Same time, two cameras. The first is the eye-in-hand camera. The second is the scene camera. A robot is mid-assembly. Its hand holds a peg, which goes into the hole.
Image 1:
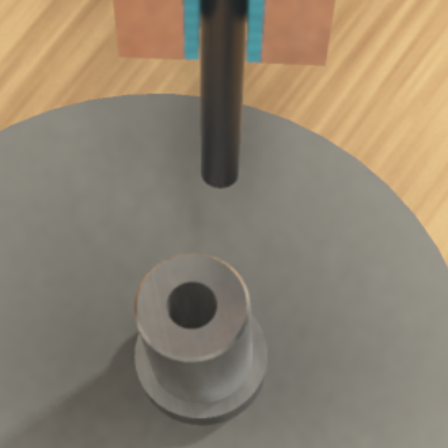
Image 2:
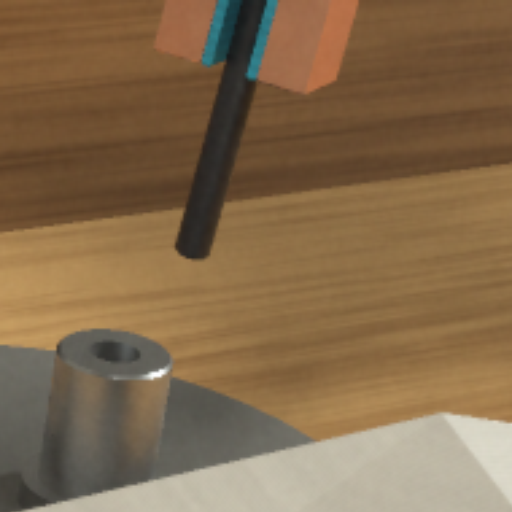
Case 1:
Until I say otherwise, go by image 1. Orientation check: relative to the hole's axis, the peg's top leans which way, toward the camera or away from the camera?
away
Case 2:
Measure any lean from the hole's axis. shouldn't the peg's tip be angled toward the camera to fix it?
no
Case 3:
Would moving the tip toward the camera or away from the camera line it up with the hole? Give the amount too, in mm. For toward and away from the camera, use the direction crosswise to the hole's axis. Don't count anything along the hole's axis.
11 mm toward
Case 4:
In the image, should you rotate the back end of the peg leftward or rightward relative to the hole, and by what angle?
Leftward, 4.6°
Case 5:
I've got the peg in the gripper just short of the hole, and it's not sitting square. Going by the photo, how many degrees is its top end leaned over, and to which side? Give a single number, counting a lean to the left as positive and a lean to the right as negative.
-4.6°
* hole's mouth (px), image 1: (191, 305)
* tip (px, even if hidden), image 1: (219, 175)
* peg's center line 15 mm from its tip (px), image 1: (222, 76)
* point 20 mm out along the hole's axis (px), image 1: (176, 225)
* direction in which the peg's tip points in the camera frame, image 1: [-0.05, 0.36, 0.93]
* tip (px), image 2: (190, 255)
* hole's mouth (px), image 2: (115, 352)
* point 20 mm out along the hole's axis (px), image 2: (140, 189)
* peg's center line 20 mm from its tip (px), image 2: (236, 89)
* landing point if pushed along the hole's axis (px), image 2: (178, 326)
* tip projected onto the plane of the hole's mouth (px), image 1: (223, 214)
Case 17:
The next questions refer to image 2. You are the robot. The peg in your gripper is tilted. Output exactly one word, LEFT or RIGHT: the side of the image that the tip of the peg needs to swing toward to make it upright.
RIGHT
